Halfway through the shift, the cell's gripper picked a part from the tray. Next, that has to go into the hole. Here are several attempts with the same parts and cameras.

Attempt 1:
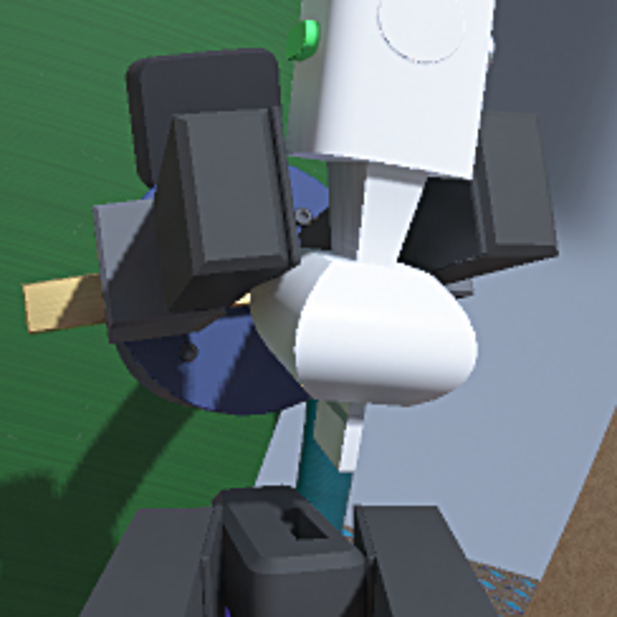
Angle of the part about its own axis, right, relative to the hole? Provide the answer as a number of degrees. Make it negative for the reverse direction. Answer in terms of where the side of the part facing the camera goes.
0
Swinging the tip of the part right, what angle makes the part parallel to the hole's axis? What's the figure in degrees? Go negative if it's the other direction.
9
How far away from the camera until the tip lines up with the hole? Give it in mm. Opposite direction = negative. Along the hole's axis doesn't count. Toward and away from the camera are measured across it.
-2
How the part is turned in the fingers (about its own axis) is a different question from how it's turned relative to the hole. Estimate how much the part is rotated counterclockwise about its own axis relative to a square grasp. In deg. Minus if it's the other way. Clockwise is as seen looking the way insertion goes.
-1
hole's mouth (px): (298, 523)

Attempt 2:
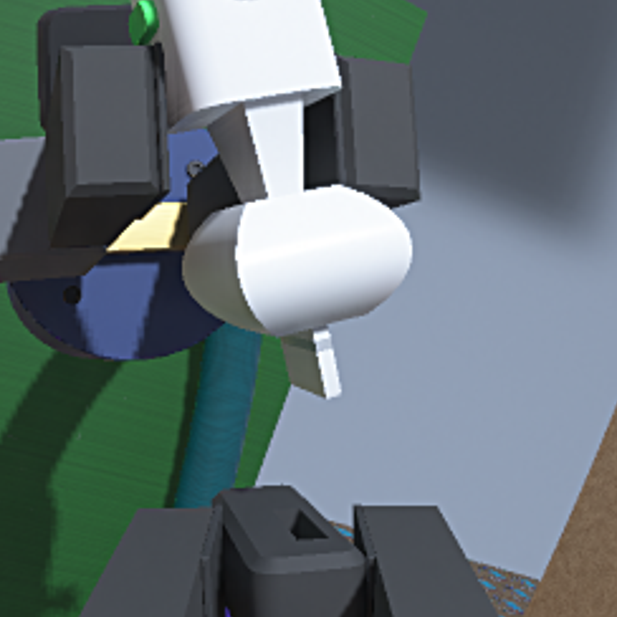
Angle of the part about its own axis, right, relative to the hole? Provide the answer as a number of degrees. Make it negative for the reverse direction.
6
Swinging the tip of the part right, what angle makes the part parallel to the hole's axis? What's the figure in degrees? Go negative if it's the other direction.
-10
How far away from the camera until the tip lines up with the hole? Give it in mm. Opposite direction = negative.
-4
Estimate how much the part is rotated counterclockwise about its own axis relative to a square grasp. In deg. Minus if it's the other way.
0
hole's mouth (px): (298, 523)
